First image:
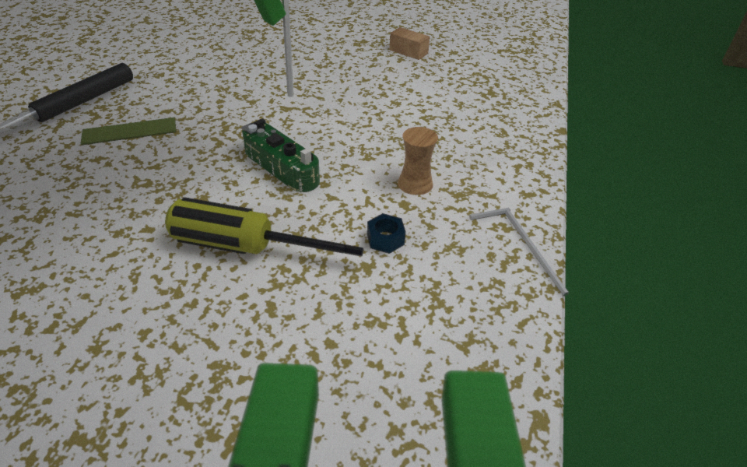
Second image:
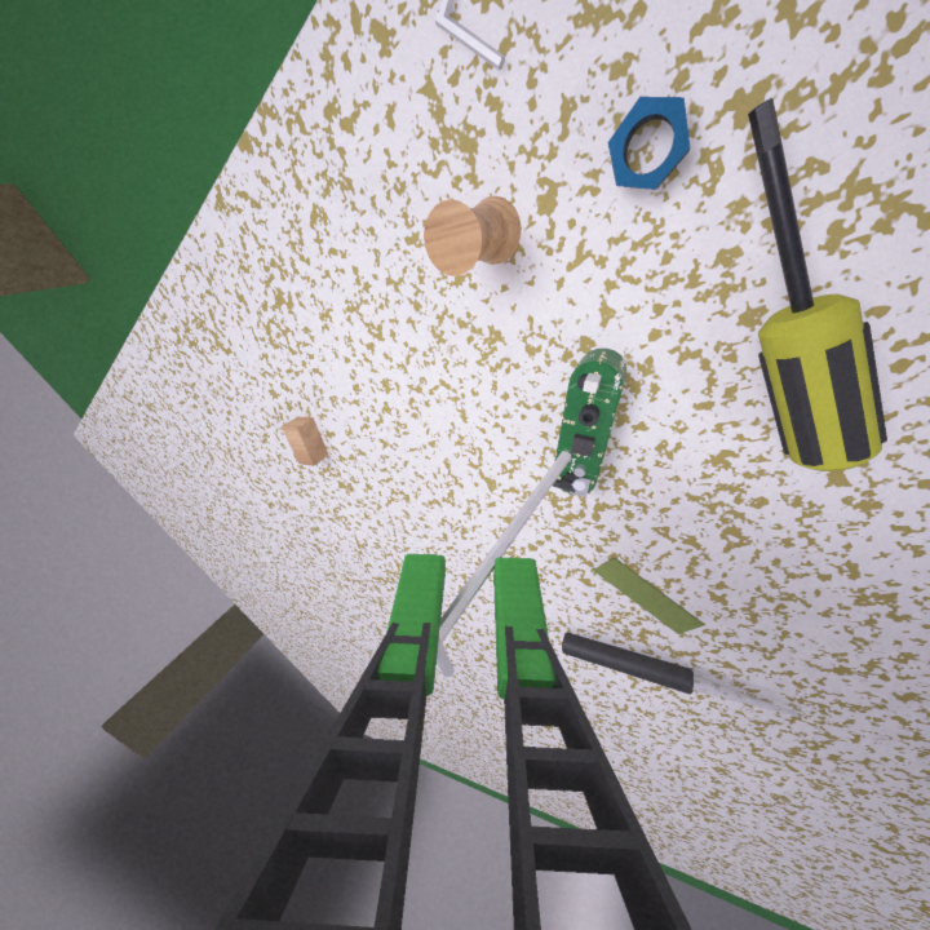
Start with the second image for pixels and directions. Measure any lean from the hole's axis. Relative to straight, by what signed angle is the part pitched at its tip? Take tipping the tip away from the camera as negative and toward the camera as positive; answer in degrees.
+13.6°
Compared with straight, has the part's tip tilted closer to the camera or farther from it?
Closer to the camera.
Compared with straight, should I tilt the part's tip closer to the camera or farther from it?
Farther from the camera.
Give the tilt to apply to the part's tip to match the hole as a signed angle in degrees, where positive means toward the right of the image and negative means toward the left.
-8.4°
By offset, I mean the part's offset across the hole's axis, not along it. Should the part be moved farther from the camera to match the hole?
Yes
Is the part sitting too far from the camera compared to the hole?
No
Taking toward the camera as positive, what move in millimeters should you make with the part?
-4.1 mm
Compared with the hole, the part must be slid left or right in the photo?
Right
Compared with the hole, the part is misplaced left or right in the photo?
Left
